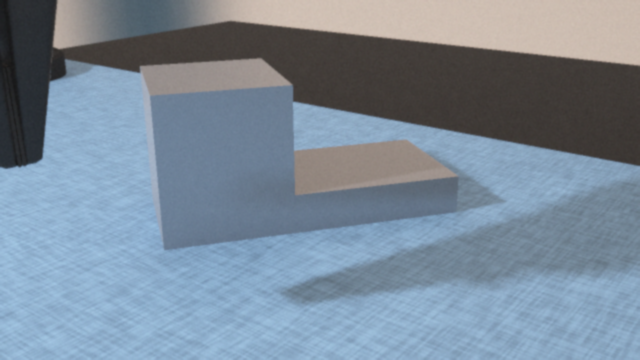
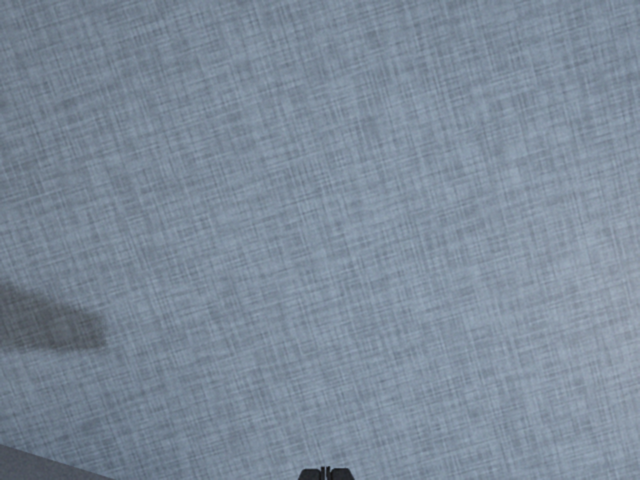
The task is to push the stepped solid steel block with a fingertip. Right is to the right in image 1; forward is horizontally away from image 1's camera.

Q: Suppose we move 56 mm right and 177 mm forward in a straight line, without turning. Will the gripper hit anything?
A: Yes.
